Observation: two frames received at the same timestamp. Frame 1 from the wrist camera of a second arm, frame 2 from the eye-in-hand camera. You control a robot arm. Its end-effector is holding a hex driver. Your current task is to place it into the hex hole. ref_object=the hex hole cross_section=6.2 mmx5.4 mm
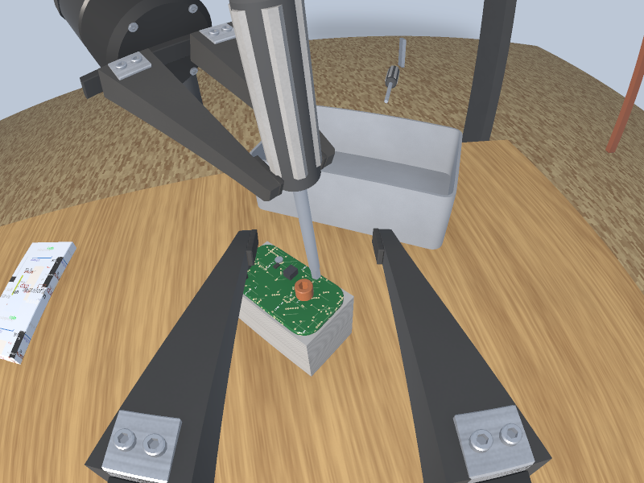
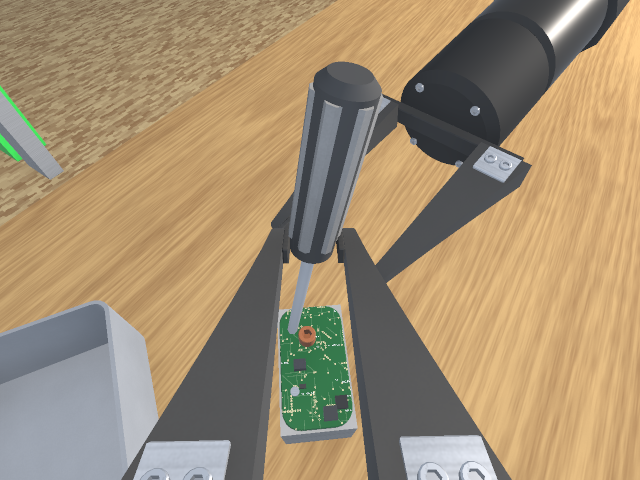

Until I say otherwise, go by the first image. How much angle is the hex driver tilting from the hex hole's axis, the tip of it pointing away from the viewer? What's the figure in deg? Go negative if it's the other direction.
+9
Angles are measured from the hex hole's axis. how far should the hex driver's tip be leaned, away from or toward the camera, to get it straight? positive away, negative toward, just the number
-9°
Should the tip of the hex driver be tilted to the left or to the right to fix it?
The tip should be tilted to the left.
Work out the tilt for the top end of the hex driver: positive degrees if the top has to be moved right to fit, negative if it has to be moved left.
+4°
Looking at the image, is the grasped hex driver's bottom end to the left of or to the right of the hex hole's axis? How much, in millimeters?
right, 8 mm
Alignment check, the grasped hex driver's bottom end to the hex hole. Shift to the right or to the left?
left
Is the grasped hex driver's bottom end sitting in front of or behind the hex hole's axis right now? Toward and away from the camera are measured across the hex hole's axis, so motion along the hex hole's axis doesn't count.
behind
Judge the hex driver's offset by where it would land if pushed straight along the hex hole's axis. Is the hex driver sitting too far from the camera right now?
Yes
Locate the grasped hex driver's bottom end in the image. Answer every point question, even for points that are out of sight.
(316, 275)
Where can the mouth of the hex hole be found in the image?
(303, 285)
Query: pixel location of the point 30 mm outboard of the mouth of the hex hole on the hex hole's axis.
(299, 249)
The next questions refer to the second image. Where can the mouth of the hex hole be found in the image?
(306, 334)
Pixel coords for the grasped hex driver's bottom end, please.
(292, 330)
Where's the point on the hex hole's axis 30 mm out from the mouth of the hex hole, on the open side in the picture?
(305, 314)
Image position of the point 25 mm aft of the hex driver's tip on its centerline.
(296, 310)
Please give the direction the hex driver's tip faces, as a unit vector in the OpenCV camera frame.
[-0.16, 0.64, 0.75]
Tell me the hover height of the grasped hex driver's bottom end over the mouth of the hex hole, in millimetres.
2 mm
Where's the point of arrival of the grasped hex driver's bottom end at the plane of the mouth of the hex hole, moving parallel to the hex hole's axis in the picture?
(292, 331)
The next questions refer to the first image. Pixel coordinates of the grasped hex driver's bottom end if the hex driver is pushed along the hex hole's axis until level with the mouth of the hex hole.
(316, 278)
